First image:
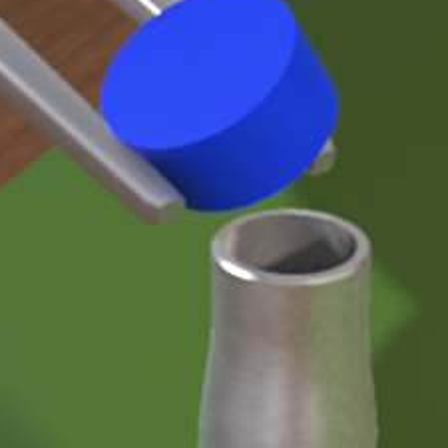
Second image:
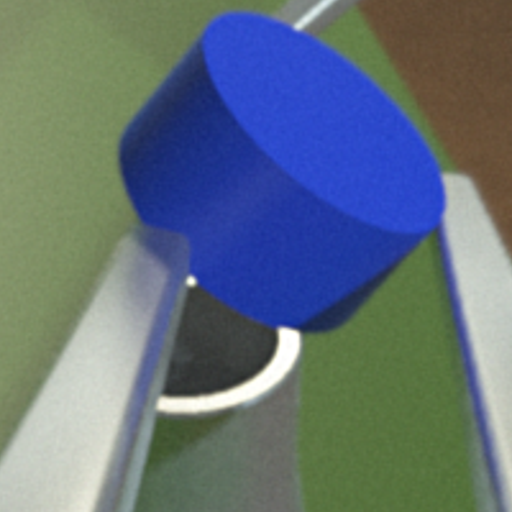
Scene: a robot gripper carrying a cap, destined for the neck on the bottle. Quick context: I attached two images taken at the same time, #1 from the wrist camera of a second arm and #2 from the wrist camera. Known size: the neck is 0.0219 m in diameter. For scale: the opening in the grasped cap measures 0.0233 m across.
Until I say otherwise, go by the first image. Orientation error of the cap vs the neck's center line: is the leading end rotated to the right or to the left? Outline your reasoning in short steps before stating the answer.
Leading end at [244, 132]
10 mm back along its center line: [208, 80]
If it were straight, that would be at [244, 58]
The difference has a component of 35.3 px to the left
At about 8.1 px/mm, that's 35.3 / 8.1 = 4.4 mm
Its back end leans asin(4.4 / 10) = 26° that way, so its leading end points to the right
Answer: Right
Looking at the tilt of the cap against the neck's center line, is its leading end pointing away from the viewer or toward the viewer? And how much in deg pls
Away, 23°
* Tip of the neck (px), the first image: [292, 243]
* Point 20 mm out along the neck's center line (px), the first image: [294, 107]
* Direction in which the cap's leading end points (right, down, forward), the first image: [0.31, 0.53, 0.79]
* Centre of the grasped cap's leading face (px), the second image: [240, 219]
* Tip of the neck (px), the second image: [187, 338]
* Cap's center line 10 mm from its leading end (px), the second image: [307, 142]
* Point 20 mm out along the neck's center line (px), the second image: [191, 157]
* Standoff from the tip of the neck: 16.3 mm
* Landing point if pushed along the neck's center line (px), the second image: [235, 367]
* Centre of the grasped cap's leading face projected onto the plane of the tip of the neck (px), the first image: [245, 242]
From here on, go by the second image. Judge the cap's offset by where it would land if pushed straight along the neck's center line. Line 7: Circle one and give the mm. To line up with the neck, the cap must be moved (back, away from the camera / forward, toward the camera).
Back, away from the camera, 4.4 mm
